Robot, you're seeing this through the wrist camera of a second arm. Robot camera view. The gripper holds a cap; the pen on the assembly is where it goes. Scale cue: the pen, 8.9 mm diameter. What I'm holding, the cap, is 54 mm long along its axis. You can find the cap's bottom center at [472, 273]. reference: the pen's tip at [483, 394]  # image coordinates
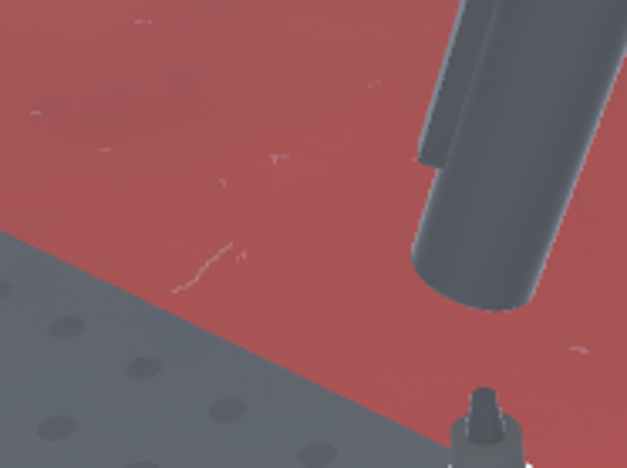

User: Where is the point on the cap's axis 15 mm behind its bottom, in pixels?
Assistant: [518, 140]
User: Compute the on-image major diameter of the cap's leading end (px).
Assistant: 129 px
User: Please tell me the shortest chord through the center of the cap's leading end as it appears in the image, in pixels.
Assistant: 66 px
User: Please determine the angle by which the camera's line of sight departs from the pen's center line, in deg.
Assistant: 52°
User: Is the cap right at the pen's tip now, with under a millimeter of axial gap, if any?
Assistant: No
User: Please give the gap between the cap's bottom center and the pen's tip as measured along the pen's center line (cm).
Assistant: 1.7 cm
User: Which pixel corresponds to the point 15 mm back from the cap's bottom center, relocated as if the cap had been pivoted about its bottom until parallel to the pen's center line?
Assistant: [465, 137]
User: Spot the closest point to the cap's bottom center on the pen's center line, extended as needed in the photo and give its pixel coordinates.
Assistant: [477, 262]
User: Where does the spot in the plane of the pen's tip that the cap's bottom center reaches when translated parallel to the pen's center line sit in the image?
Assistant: [479, 406]
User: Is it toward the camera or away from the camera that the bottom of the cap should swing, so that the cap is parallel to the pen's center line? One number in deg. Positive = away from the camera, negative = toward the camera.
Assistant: 2
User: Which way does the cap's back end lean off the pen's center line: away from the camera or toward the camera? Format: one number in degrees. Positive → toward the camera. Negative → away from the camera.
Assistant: -2
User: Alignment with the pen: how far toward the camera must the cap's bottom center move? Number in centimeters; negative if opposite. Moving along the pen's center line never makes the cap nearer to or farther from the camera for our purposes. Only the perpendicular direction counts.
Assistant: -0.2
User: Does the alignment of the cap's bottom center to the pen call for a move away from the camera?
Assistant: Yes
